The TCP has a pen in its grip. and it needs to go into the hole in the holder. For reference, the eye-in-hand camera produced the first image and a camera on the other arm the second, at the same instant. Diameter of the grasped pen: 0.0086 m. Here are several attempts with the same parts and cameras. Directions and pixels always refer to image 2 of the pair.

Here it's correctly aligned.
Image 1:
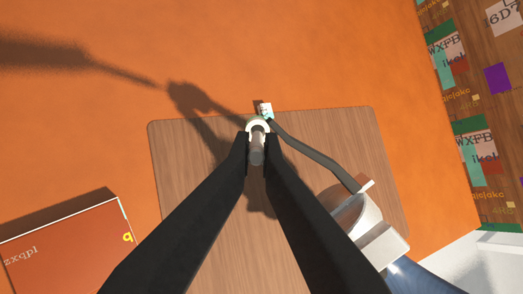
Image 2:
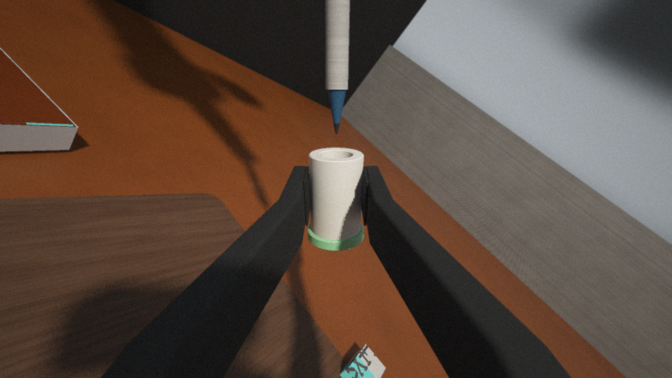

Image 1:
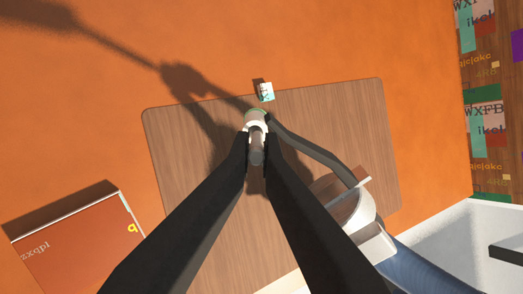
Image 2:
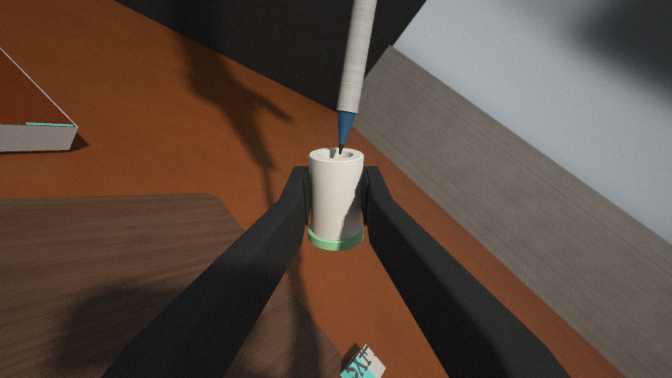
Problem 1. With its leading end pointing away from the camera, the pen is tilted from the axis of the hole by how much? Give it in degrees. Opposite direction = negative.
-9

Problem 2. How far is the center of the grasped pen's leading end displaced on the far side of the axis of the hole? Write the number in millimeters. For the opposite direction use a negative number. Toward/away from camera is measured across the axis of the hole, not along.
-2

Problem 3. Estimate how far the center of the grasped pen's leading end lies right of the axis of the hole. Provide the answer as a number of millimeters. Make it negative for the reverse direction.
2
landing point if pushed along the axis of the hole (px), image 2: (339, 154)

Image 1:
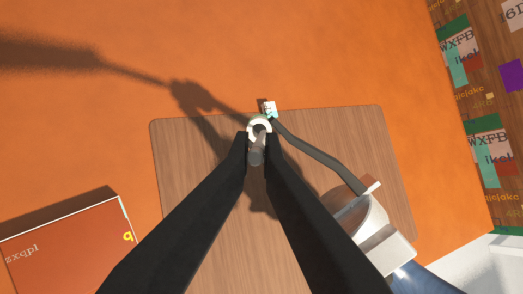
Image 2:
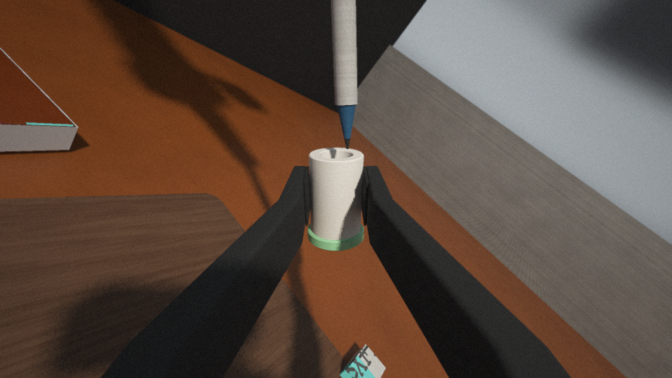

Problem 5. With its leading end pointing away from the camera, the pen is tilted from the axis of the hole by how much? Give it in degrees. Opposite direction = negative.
-2

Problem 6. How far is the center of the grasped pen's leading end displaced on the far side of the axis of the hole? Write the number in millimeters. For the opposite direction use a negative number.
-4

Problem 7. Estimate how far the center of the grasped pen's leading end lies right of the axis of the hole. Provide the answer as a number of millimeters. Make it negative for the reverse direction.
5
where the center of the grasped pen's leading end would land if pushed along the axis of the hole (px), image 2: (347, 156)
